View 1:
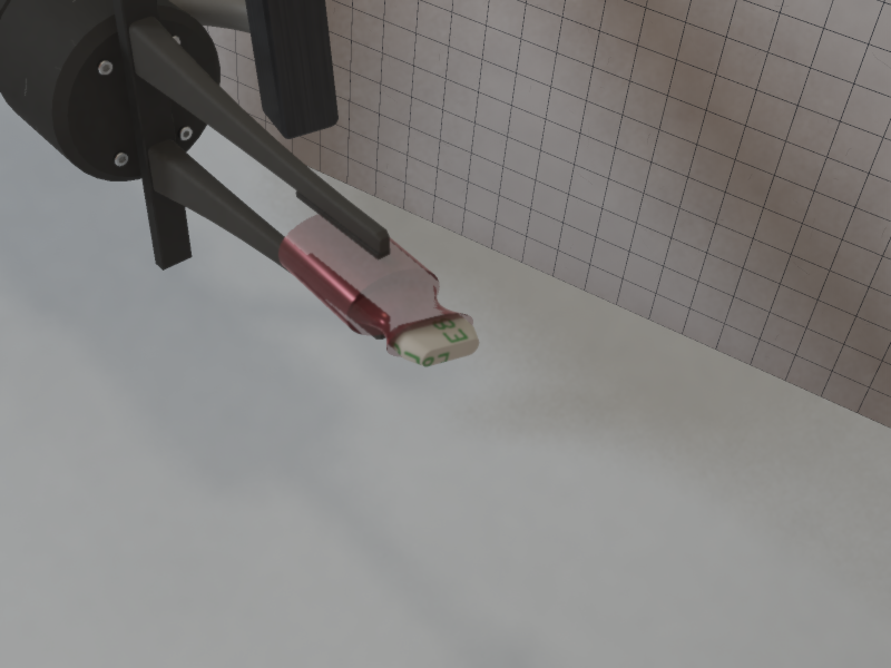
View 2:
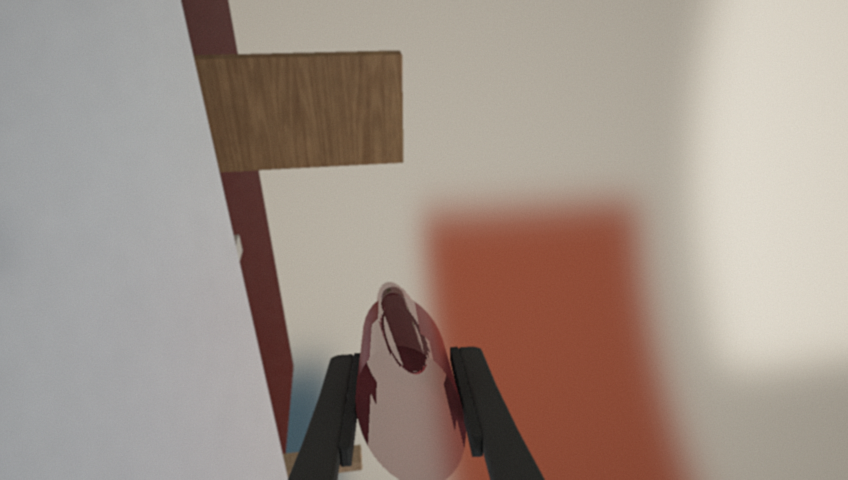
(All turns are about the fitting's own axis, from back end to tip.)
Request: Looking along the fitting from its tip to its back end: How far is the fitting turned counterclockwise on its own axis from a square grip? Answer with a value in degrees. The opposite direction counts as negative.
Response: -16

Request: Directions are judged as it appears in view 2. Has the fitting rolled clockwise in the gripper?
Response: No

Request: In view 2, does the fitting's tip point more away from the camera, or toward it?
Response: Away
